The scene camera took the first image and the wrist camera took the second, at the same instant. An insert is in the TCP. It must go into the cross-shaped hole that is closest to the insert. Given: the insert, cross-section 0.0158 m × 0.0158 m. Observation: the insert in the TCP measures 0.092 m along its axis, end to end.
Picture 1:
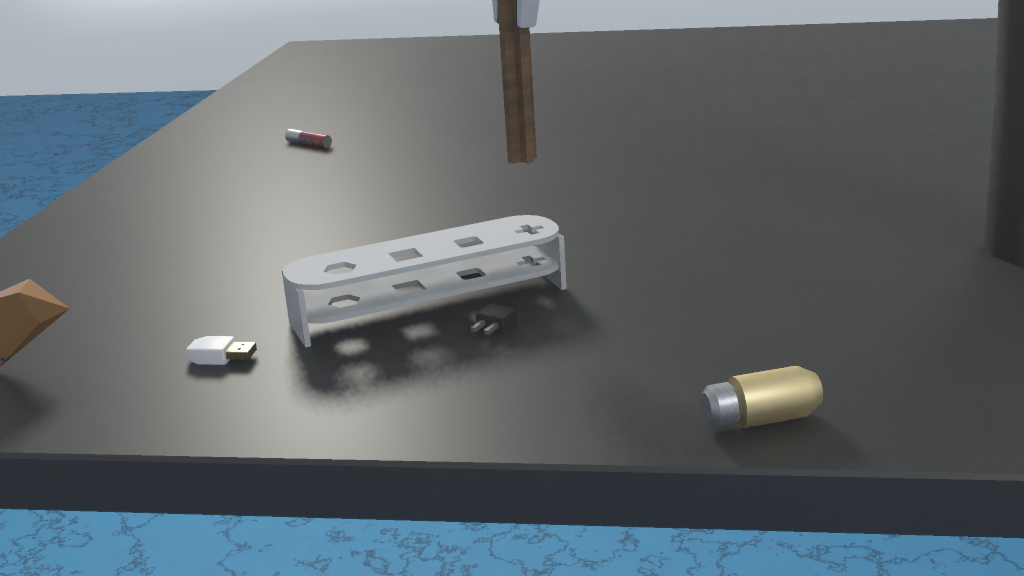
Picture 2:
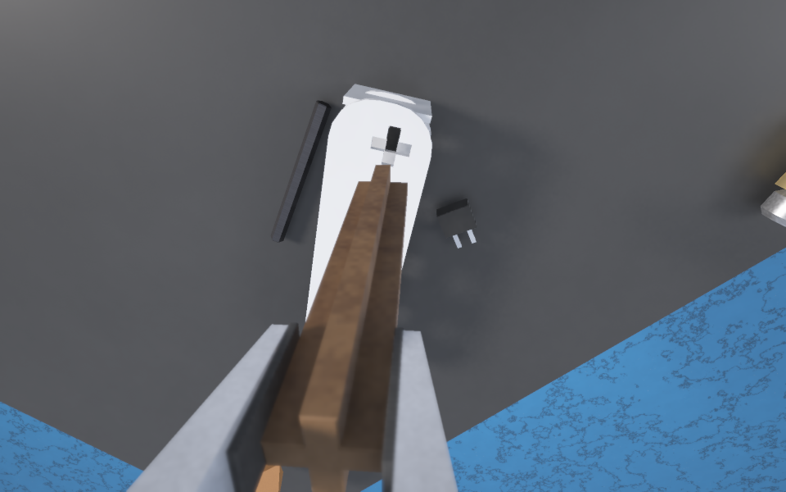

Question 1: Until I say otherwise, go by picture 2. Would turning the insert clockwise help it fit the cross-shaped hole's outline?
Yes.
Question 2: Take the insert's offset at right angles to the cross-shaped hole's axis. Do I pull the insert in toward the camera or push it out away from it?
Pull it in toward the camera, 1.7 mm.
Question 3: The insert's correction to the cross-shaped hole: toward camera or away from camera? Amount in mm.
Toward camera, 1.7 mm.
